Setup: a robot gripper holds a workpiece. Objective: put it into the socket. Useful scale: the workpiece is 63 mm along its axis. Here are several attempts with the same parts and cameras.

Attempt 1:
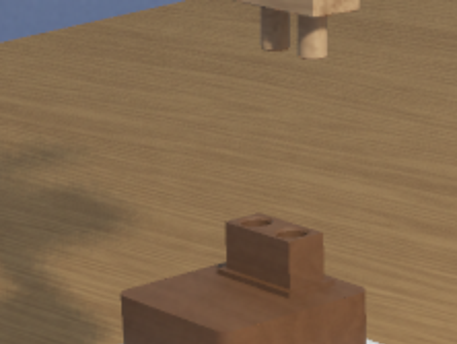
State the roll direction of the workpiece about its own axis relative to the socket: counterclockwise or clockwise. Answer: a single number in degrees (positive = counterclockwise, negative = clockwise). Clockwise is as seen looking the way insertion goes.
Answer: 0

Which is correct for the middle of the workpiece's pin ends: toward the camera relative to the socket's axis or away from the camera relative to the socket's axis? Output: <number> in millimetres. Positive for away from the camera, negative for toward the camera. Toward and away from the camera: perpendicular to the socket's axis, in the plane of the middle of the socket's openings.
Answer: -2
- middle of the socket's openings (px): [273, 227]
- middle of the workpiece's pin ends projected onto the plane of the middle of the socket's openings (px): [299, 228]

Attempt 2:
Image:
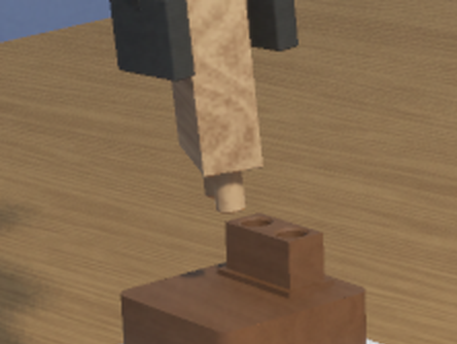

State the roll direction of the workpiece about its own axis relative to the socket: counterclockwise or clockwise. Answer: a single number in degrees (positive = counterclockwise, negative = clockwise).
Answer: -27

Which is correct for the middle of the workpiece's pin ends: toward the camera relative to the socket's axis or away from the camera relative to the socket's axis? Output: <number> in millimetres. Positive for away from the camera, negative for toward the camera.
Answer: -13

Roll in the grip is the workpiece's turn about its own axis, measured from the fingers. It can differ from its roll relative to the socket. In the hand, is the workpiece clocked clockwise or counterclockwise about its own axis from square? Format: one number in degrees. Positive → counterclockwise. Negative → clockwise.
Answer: -27
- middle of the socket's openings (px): [273, 227]
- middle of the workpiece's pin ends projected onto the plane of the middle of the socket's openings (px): [227, 241]

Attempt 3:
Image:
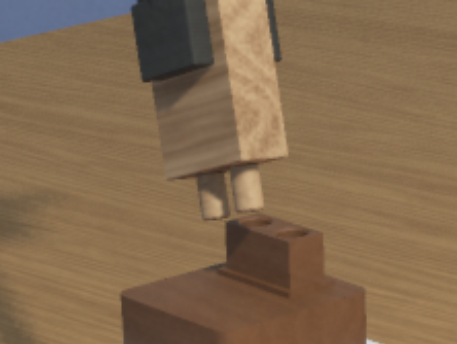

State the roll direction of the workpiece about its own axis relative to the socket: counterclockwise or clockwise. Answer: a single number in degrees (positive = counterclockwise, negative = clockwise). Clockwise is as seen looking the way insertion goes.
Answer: 0

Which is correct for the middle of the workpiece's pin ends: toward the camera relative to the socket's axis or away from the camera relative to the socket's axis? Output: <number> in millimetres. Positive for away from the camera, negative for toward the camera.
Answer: -7

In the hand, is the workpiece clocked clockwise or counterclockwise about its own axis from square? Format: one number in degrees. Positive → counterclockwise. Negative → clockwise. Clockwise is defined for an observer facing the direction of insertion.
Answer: 0
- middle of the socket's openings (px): [273, 227]
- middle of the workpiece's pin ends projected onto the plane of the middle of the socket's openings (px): [234, 235]

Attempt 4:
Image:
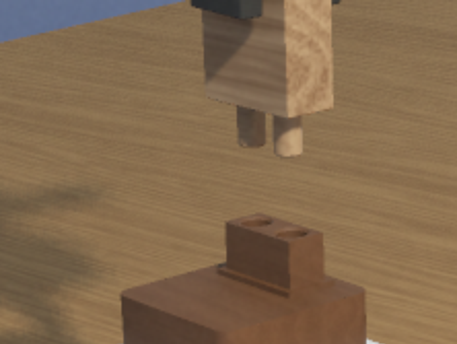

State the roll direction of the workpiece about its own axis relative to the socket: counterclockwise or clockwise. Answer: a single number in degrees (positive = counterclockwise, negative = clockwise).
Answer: 0

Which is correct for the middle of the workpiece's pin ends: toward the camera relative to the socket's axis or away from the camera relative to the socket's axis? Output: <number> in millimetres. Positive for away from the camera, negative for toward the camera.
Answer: 0
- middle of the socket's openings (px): [273, 227]
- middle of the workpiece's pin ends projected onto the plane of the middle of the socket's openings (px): [272, 227]

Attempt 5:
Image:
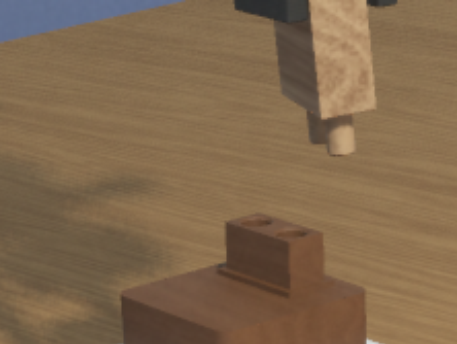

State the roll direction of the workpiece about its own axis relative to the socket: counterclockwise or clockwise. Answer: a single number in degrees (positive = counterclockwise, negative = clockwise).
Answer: -22

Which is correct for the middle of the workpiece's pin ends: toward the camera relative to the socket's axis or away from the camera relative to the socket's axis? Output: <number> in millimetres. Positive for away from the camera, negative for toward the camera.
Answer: +15
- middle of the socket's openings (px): [273, 227]
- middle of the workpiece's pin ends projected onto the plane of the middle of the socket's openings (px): [334, 211]

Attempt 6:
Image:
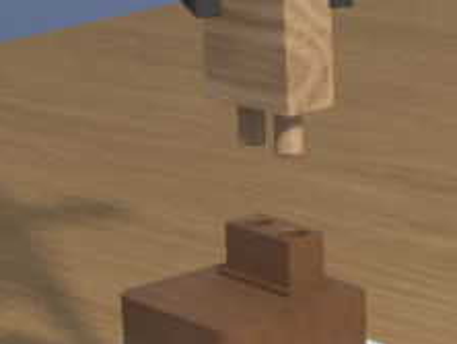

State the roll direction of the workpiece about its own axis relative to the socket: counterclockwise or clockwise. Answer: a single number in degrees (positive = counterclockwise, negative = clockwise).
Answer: 0

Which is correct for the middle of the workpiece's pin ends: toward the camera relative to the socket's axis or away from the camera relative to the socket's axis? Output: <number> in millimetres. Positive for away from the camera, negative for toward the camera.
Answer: 0
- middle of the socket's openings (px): [273, 227]
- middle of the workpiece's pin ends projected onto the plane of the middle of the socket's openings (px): [273, 226]

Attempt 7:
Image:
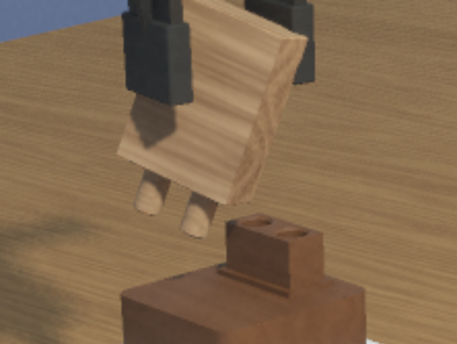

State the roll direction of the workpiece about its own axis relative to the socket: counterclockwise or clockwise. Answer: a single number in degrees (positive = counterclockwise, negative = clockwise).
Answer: +23

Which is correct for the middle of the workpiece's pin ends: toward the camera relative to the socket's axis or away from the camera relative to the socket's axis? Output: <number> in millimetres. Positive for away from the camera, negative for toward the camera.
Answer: -7

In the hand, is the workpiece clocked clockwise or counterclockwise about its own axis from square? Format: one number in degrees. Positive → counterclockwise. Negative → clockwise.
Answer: +29
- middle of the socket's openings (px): [273, 227]
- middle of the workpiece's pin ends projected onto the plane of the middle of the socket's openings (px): [170, 238]

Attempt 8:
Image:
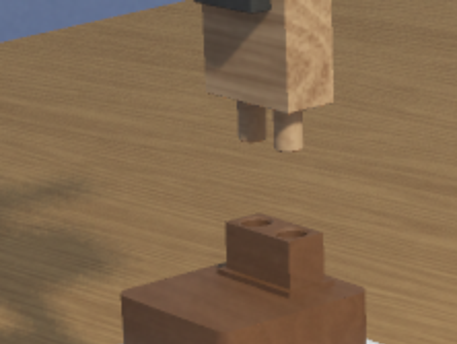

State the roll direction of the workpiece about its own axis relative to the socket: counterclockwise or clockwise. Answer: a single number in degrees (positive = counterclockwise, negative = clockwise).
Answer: 0

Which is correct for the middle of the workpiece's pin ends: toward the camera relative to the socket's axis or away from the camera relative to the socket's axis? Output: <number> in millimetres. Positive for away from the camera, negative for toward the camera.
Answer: 0
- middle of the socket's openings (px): [273, 227]
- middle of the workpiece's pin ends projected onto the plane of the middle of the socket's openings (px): [273, 227]
